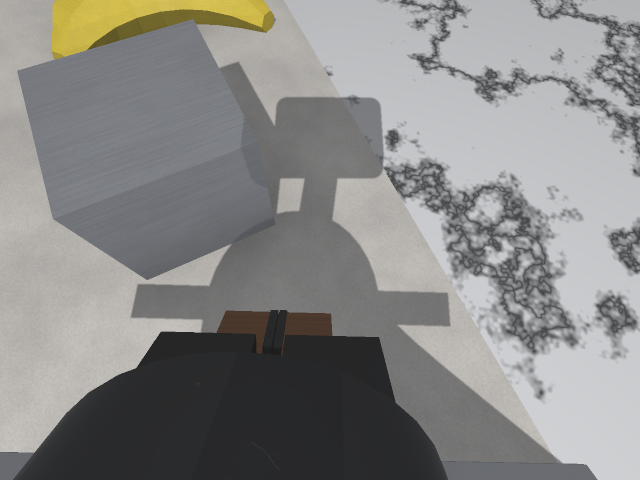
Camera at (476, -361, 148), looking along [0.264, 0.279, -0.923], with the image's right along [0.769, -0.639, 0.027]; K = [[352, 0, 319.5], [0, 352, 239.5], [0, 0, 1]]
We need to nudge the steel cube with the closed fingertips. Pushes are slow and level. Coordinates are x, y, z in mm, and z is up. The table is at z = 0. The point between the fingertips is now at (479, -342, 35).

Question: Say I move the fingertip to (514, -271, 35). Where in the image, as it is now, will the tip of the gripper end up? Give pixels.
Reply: (241, 129)

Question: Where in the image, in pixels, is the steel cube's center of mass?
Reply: (168, 160)

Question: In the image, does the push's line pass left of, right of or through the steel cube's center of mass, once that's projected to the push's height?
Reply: Right of it

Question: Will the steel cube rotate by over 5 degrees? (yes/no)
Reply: yes

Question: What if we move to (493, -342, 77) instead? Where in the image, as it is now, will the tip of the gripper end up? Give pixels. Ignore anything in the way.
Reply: (317, 257)

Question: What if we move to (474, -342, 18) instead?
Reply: (273, 345)
